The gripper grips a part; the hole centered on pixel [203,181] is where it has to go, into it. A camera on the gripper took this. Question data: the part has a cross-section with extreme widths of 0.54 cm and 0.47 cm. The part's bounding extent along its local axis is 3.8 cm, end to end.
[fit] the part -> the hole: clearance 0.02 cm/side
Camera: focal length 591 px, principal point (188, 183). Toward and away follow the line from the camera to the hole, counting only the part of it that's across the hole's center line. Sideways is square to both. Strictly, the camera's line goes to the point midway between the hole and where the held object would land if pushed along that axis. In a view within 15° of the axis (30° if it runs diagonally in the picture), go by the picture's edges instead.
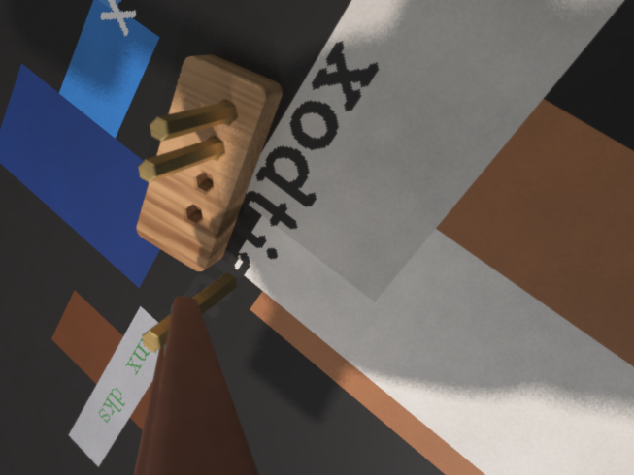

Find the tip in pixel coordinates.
(229, 281)

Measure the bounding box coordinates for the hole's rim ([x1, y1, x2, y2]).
[195, 171, 212, 191]

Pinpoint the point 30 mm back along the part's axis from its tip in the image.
(169, 327)

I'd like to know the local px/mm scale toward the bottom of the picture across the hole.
3.6

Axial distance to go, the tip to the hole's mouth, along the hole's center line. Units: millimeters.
1 mm

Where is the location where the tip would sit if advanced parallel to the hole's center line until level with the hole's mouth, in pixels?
(231, 279)
